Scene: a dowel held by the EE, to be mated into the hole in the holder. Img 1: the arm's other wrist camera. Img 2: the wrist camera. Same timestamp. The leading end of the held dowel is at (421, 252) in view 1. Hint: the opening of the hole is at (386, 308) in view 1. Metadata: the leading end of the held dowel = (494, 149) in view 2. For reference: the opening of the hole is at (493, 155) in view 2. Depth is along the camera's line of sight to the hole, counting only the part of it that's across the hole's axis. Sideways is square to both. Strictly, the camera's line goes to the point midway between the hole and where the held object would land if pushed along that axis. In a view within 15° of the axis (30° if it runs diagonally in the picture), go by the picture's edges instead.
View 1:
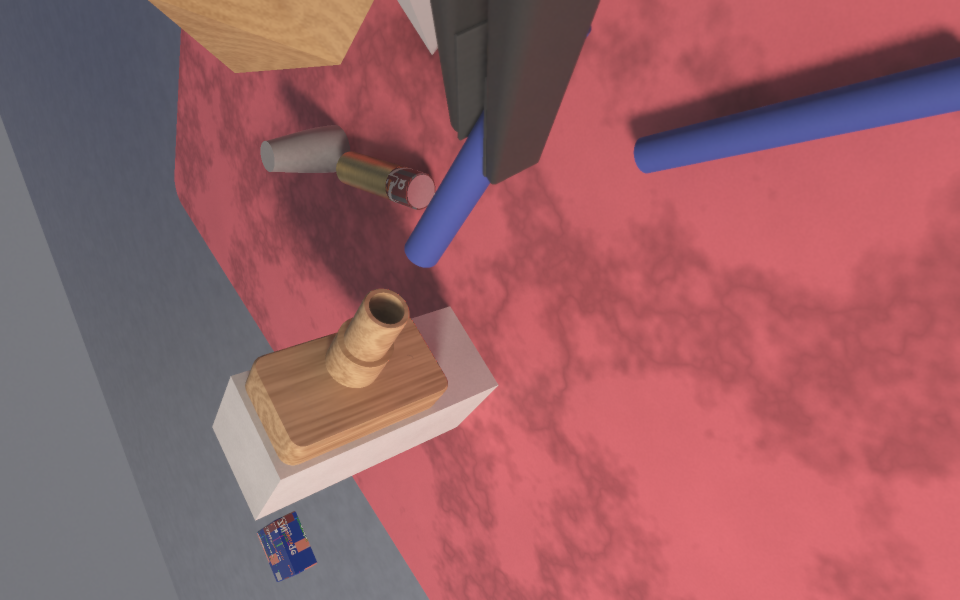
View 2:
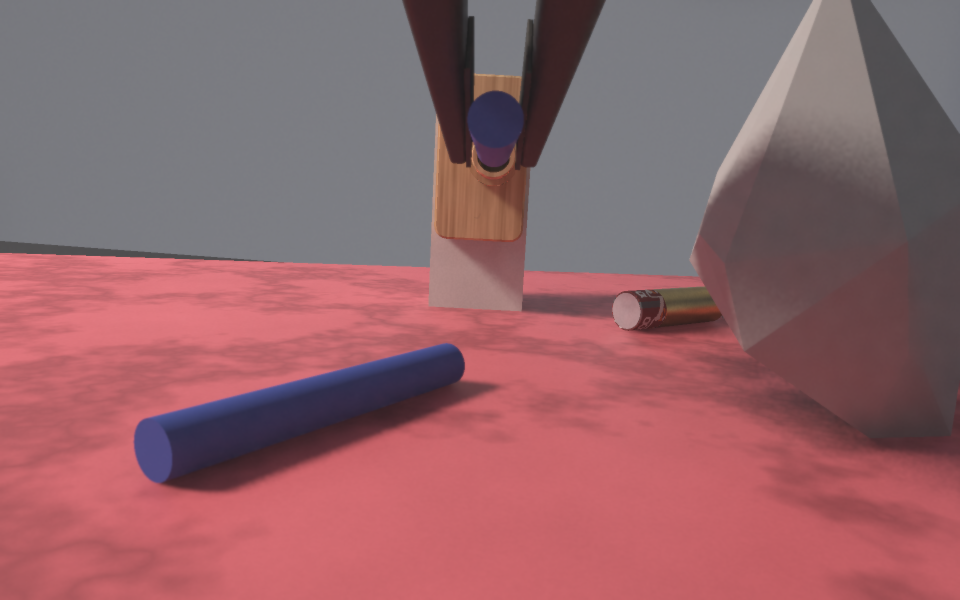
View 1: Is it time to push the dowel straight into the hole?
Yes. It's lined up and straight, so guide it straight in.
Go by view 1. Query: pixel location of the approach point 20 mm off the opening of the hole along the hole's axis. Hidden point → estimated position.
(411, 269)
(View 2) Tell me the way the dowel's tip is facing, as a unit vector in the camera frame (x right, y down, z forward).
[0.01, -0.15, 0.99]
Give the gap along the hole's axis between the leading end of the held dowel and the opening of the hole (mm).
27.8
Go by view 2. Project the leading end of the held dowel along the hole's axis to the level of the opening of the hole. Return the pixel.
(493, 155)
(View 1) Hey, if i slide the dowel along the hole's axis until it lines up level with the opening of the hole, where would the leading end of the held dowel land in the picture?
(387, 308)
